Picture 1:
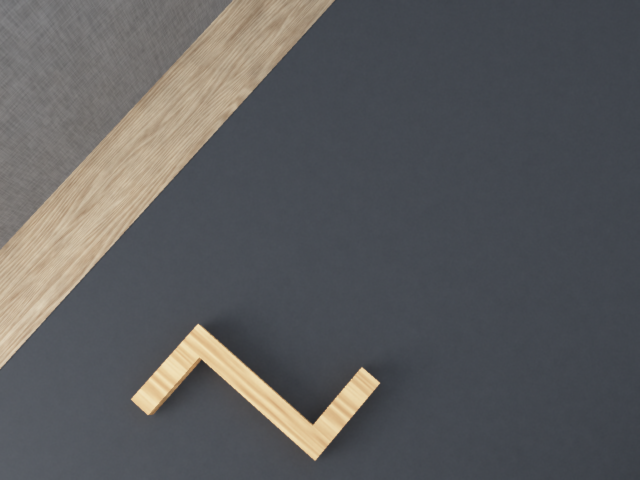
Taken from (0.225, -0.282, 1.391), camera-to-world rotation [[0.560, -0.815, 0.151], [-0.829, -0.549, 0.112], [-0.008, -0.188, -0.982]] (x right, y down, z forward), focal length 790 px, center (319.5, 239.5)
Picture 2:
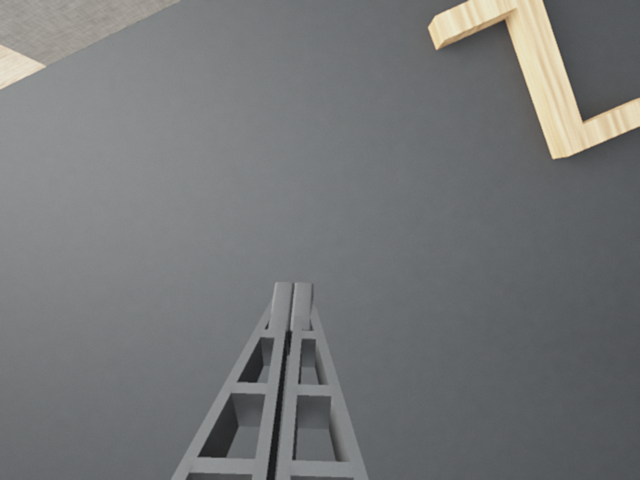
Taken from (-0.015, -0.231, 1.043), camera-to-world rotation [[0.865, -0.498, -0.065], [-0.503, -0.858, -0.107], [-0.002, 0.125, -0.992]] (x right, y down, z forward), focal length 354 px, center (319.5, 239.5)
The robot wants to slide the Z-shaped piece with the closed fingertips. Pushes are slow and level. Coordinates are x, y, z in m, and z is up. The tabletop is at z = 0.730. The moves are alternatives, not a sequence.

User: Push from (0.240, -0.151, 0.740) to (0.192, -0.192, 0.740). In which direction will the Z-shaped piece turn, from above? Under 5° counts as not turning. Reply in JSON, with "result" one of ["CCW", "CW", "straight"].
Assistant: {"result": "CCW"}

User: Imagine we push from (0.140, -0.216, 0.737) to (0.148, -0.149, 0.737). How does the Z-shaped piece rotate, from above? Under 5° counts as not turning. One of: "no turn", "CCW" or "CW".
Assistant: CW

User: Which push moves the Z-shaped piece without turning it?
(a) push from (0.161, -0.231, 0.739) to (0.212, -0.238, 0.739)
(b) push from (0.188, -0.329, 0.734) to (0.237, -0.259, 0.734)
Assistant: (a)

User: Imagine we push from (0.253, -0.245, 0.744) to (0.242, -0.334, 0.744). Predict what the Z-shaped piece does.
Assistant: It slides, and turns clockwise by about 20° (seen from above).

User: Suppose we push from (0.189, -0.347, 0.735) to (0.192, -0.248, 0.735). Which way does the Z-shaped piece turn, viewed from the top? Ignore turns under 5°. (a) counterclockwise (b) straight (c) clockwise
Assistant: b
